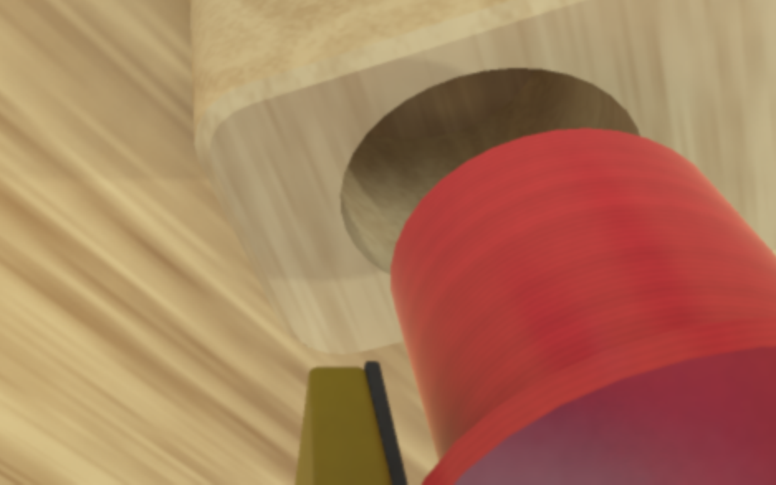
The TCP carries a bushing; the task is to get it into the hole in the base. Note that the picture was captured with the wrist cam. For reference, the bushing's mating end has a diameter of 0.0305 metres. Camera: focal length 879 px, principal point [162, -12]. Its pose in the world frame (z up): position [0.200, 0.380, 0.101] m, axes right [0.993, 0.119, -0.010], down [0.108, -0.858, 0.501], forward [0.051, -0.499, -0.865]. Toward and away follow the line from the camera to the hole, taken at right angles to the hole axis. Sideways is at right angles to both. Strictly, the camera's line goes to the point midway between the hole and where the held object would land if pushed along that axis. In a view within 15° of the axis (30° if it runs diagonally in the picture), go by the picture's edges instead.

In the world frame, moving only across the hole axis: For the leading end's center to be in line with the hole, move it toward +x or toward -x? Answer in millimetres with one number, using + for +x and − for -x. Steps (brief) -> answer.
Move to the right ≈ -2.6 mm, along [0.82, 0.58, 0.00]
Move away from the viewer ≈ -0.1 mm, along [0.58, -0.82, 0.00]
x: -2.6 × 0.82 + -0.1 × 0.58 = -2.2 mm
Answer: -2.2
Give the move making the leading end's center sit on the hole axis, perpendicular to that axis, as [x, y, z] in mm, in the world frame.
[-2.2, -1.4, 0.0]
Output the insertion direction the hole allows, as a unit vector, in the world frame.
[0.00, 0.00, -1.00]
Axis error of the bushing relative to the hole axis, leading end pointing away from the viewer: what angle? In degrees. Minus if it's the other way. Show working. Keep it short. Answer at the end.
If it were straight, the bushing would be seen about 52° from end-on
It's seen about 45° from end-on
Its back end leans 52 - 45 = 7° toward the viewer, so its leading end points away from the viewer
Answer: 7
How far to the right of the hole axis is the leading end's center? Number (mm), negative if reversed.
2.6
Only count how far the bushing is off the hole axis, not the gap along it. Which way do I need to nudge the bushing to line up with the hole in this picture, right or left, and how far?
Left, 2.6 mm
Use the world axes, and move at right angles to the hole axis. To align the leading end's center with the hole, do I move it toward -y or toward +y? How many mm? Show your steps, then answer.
Move to the right ≈ -2.6 mm, along [0.82, 0.58, 0.00]
Move away from the viewer ≈ -0.1 mm, along [0.58, -0.82, 0.00]
y: -2.6 × 0.58 + -0.1 × -0.82 = -1.4 mm
Answer: -y, 1.4 mm
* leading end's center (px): [556, 268]
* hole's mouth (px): [489, 189]
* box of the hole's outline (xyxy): [341, 67, 644, 292]
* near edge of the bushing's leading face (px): [499, 145]
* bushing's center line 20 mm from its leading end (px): [662, 462]
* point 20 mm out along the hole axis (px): [563, 354]
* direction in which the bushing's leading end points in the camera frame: [0.03, -0.40, 0.91]
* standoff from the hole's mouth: 11.6 mm
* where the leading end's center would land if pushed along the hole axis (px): [514, 181]
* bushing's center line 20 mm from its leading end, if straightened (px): [660, 482]
